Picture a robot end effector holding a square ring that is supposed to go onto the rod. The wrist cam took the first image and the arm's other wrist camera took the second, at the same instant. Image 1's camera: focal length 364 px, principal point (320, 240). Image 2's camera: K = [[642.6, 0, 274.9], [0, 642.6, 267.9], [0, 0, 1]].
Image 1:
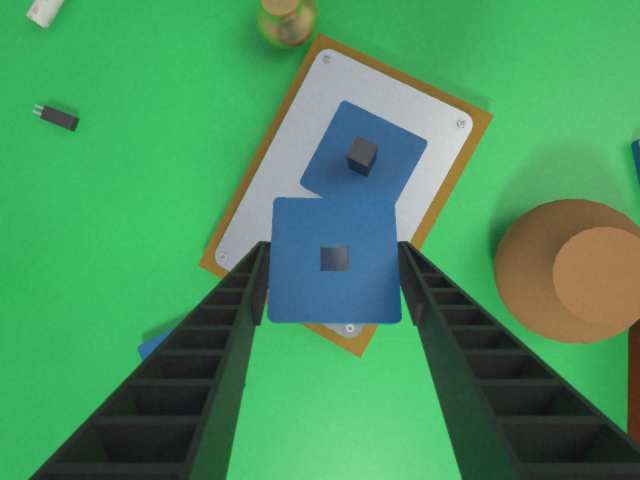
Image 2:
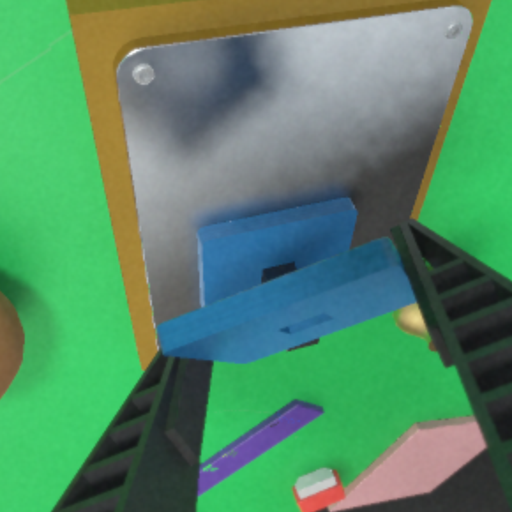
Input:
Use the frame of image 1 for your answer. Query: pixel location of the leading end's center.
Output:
(333, 261)
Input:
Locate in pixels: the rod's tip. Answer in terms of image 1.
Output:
(362, 150)
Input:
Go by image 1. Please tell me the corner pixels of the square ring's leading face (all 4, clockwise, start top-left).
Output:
(274, 202), (391, 205), (398, 325), (268, 323)
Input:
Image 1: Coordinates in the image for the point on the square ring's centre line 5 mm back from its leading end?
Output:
(334, 257)
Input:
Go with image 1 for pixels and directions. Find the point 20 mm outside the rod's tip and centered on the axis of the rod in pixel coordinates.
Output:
(362, 136)
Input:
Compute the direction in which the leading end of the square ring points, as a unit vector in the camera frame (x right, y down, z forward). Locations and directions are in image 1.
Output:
[-0.04, 0.32, 0.95]
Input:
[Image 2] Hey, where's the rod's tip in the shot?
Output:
(304, 338)
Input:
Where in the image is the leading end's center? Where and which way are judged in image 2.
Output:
(298, 299)
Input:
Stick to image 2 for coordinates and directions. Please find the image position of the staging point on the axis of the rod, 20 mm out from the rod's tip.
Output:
(331, 401)
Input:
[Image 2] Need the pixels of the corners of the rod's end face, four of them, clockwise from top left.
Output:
(289, 333), (322, 324), (318, 343), (287, 351)
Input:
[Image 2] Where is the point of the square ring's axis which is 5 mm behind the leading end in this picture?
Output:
(306, 322)
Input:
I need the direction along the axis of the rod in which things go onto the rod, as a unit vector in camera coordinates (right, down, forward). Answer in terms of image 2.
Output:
[-0.32, -0.75, 0.58]
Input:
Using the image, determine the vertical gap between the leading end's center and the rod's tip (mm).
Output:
15.7
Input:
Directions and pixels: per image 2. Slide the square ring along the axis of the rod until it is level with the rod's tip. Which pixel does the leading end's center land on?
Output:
(273, 244)
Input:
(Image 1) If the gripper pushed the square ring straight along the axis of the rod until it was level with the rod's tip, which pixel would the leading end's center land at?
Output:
(336, 259)
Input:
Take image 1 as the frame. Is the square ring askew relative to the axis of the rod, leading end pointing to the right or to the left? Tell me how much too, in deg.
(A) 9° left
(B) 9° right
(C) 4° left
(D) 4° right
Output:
A
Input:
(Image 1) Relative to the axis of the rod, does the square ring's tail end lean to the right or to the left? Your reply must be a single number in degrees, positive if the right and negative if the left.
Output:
9
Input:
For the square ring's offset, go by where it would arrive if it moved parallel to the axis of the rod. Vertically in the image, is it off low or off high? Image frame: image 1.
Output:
Low
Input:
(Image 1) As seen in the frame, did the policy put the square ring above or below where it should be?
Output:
Below
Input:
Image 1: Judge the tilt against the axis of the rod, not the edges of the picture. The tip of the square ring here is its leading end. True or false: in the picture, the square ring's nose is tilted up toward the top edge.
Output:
False
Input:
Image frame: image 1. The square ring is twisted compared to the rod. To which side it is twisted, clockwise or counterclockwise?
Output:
Counterclockwise
